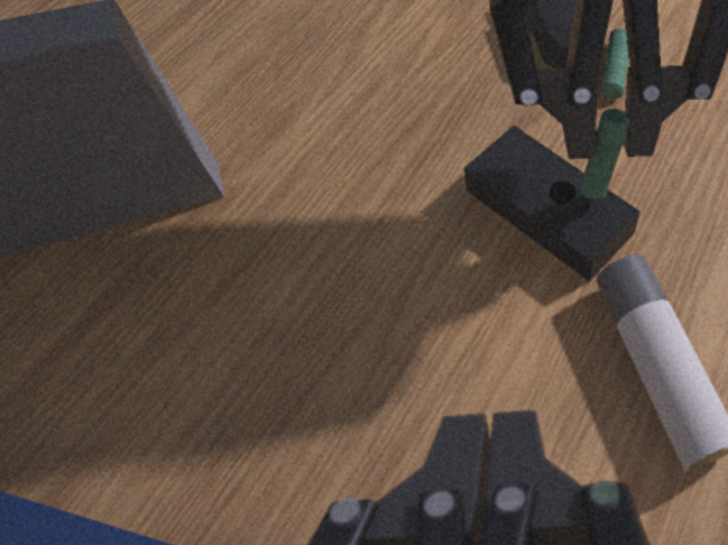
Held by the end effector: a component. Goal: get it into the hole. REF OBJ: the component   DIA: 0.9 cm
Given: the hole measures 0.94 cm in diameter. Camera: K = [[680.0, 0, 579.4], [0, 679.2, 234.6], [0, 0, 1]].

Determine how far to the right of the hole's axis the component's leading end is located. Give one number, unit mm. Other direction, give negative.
10
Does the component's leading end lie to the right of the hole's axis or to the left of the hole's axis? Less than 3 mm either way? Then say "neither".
Right
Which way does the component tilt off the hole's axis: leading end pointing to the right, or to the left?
Left
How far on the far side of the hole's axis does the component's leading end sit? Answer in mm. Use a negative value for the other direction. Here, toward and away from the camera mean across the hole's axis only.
-2
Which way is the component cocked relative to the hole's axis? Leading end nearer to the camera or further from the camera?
Nearer
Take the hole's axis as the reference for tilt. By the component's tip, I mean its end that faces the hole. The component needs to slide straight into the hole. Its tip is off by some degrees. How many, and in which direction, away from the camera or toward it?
8 degrees, toward the camera.
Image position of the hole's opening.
(562, 191)
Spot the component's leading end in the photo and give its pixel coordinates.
(592, 191)
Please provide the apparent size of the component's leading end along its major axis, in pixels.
20 px
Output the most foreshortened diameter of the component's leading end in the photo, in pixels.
14 px
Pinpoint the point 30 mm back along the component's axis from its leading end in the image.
(613, 125)
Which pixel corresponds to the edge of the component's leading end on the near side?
(592, 199)
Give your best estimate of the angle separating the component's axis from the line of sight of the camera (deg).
44 degrees
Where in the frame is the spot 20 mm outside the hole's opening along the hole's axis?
(564, 155)
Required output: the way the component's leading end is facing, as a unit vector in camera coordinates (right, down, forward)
[-0.20, 0.62, 0.76]
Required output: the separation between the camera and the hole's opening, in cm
23.3 cm
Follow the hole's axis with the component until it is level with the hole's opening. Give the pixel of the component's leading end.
(591, 198)
